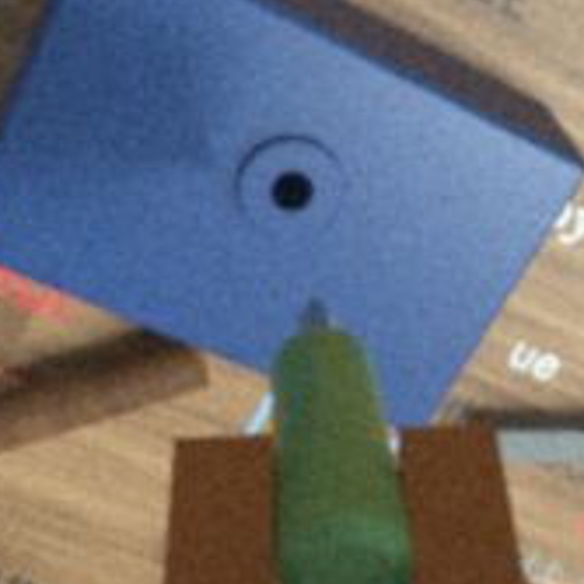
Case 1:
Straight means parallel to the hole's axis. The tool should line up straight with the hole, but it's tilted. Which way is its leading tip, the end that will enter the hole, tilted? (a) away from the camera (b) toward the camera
a
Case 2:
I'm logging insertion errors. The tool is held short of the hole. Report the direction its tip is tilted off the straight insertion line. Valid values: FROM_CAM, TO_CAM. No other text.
FROM_CAM
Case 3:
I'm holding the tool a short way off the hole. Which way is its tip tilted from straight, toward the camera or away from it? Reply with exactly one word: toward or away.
away
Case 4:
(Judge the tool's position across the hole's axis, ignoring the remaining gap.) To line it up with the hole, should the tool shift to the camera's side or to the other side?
the camera's side
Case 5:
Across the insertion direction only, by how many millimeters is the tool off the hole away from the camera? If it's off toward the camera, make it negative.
+2.8 mm
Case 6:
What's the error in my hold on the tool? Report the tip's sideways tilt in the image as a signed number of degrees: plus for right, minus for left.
2°
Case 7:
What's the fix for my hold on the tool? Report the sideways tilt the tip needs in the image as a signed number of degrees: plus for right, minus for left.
-2°
